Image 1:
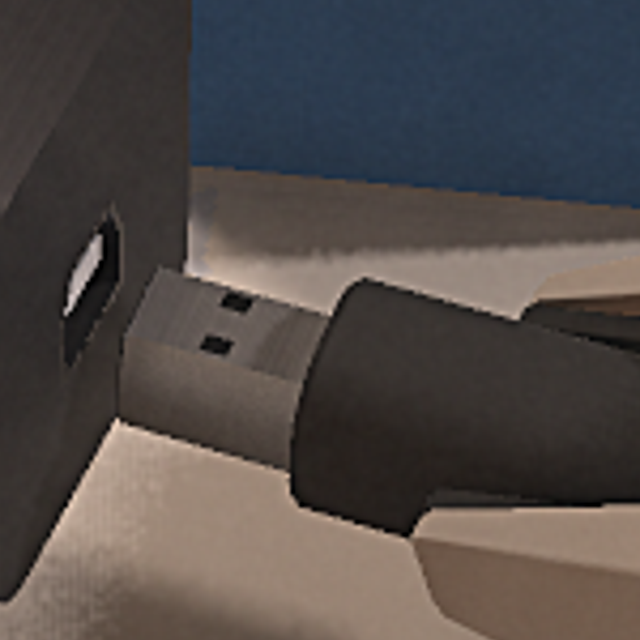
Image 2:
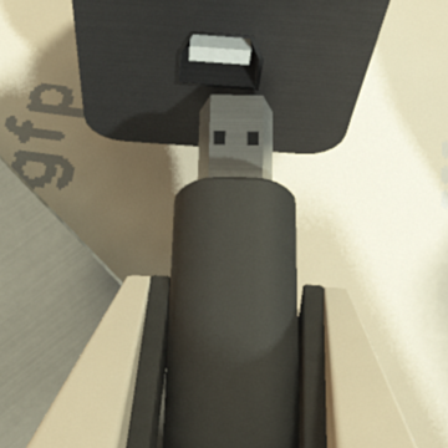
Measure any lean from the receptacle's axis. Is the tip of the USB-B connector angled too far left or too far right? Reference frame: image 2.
Too far left
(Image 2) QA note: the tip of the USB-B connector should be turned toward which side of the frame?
Right
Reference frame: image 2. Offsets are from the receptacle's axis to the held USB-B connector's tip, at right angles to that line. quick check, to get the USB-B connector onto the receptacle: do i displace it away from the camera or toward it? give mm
toward the camera, 6.1 mm
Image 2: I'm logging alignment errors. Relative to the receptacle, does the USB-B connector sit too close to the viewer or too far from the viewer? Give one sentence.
It sits too far from the viewer.
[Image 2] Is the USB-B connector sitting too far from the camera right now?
Yes
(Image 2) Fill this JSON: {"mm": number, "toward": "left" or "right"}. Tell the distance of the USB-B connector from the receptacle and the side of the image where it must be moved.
{"mm": 2.1, "toward": "left"}
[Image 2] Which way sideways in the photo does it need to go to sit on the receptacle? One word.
left
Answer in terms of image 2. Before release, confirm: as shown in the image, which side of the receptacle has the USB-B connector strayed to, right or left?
Right
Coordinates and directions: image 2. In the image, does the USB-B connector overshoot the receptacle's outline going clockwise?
No.
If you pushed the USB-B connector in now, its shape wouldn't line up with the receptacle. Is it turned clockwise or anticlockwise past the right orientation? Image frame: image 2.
It's turned anticlockwise past it.
